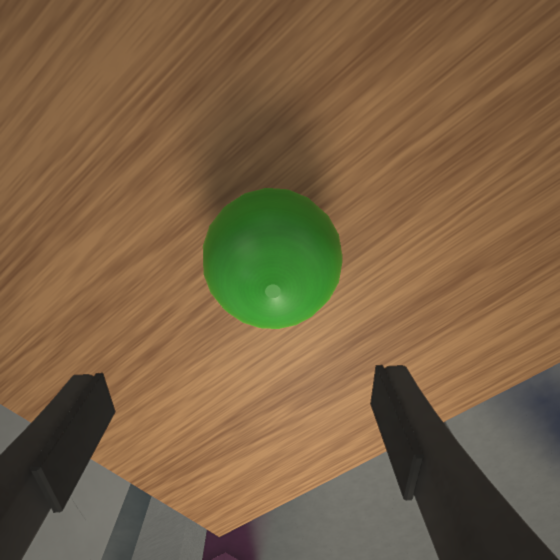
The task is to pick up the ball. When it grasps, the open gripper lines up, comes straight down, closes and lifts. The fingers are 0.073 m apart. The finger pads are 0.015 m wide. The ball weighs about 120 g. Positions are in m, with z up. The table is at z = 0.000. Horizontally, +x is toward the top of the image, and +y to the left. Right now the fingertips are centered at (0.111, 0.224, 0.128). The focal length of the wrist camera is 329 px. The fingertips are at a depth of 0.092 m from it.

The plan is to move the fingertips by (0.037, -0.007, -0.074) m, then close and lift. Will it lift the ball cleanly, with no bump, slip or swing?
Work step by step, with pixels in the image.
Open fingertips: (183, 200) and (351, 197)
Their height above the table: 0.054 m
Way in: clear.
The fingers overlap it by 0.005 m from their tips.
They meet a corner or a slope.
That's too steep for friction to hold.
Answer: No.

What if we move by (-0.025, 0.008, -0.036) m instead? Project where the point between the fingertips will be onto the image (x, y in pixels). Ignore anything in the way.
(232, 371)

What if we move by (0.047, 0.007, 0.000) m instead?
(197, 225)

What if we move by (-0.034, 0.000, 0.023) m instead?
(241, 550)

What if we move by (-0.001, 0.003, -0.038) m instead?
(242, 317)

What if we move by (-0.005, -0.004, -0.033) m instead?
(260, 334)

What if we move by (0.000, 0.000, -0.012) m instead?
(245, 359)

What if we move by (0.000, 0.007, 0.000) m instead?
(217, 388)
